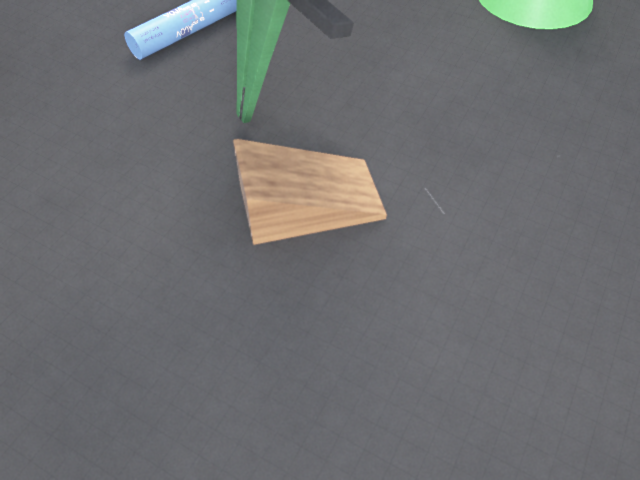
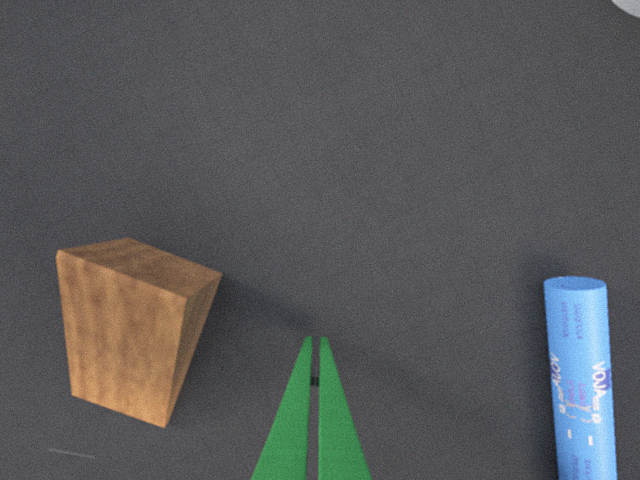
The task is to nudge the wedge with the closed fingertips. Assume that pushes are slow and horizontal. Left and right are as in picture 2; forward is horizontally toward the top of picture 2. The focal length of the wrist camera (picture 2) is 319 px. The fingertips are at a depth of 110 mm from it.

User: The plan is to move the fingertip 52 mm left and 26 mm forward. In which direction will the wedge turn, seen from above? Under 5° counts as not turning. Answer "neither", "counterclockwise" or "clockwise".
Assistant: counterclockwise

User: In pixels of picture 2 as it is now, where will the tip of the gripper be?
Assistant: (160, 265)

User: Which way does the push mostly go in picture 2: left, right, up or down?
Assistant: left

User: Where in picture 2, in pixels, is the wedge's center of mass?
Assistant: (139, 323)

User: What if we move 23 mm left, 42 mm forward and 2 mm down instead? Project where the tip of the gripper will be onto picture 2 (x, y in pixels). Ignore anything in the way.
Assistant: (247, 218)
